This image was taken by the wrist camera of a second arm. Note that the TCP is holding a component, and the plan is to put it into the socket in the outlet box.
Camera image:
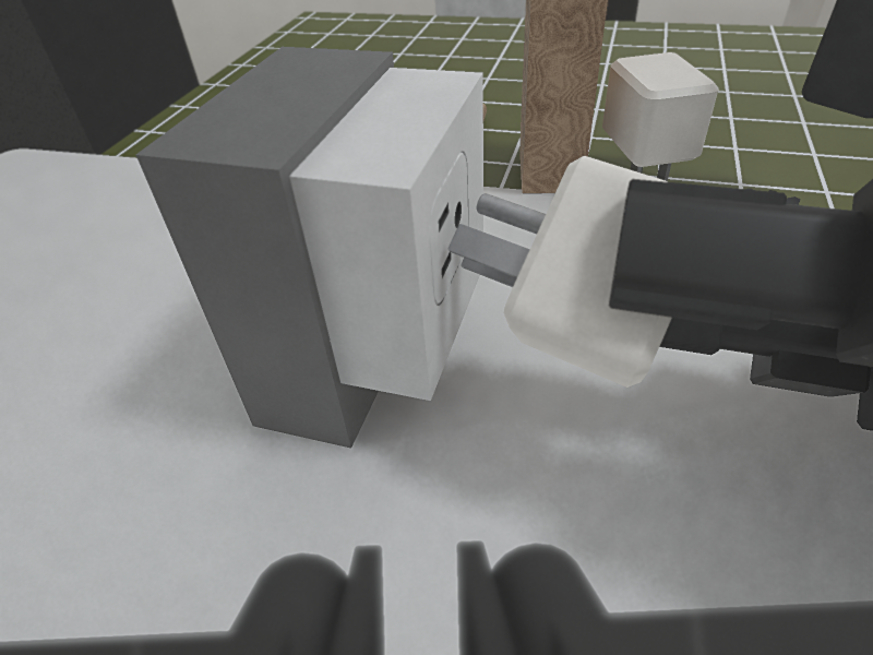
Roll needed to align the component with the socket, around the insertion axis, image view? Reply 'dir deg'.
cw 38

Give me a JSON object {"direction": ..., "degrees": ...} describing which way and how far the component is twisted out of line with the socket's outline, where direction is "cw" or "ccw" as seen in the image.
{"direction": "ccw", "degrees": 38}

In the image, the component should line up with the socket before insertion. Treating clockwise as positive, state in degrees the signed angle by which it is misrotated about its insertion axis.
-38°

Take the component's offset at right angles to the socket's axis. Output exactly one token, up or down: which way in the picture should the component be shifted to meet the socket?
down

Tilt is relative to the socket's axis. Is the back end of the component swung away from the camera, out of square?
No

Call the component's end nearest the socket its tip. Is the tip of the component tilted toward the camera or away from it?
away

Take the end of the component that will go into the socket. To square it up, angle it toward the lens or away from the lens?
Toward the lens

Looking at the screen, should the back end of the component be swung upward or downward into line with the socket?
upward
